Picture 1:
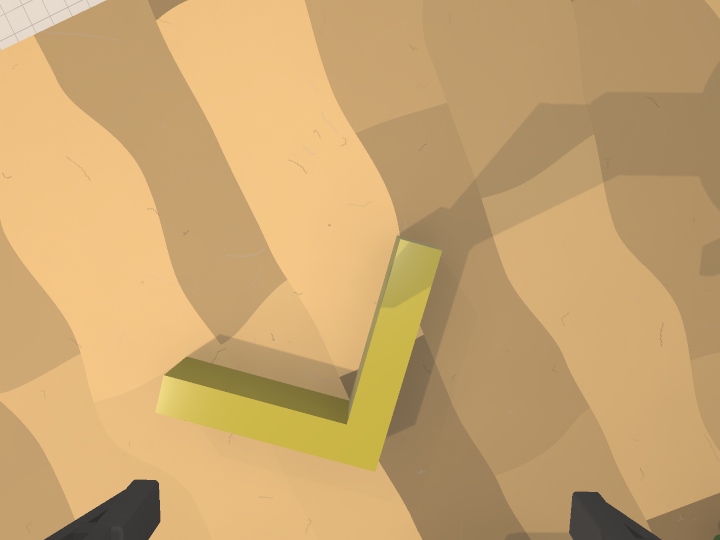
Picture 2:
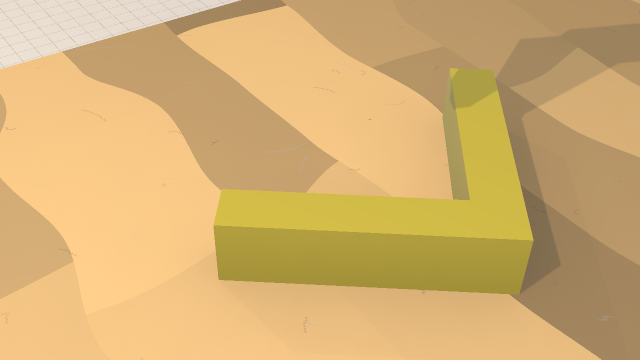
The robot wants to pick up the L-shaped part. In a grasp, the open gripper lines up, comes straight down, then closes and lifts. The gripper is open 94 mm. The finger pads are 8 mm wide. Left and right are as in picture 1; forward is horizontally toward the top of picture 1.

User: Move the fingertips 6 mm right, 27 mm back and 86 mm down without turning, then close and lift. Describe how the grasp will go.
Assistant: A finger hits the L-shaped part on the way in.

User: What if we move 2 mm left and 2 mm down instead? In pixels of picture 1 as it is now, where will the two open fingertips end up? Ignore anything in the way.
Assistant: (159, 494) and (558, 505)

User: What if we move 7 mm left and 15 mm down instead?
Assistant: (162, 463) and (518, 473)
